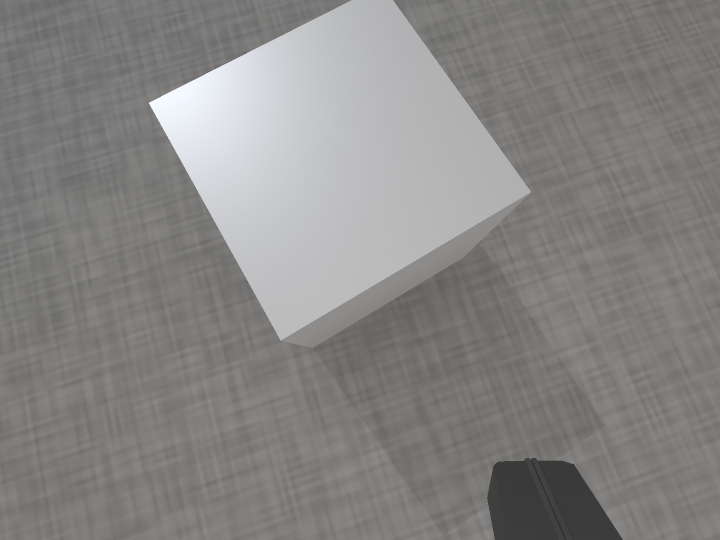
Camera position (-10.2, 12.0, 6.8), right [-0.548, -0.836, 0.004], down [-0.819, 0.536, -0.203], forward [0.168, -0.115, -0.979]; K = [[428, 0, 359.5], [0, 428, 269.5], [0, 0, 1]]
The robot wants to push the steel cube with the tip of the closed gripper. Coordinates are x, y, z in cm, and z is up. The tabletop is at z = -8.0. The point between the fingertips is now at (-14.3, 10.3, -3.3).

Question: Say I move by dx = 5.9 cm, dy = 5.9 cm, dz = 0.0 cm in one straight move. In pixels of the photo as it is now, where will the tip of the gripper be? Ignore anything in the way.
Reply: (163, 395)

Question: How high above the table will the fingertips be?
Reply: 4.7 cm

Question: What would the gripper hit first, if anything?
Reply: Nothing
